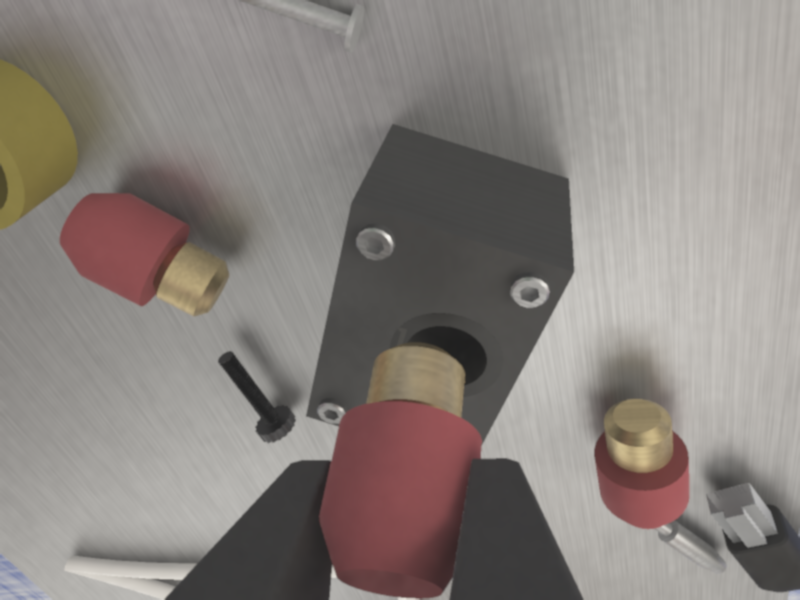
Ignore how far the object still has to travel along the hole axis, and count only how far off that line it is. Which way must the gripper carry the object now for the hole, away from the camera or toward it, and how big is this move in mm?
Away from the camera, 7.7 mm.

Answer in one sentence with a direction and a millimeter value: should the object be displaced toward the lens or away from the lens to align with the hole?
It should be displaced 7.7 mm away from the lens.

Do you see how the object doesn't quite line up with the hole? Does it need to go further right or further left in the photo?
It needs to go further right.

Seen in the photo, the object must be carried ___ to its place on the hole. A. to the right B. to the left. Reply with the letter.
A

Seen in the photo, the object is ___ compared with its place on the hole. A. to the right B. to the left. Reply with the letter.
B

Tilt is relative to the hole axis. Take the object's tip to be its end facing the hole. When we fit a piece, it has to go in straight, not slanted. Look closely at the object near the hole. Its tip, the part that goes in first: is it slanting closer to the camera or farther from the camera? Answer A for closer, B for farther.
A

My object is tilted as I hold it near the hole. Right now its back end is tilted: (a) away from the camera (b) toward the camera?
a

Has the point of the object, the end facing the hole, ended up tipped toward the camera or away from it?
Toward the camera

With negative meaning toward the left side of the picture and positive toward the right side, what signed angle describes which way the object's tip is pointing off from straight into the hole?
-4°

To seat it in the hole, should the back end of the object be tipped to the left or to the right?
left
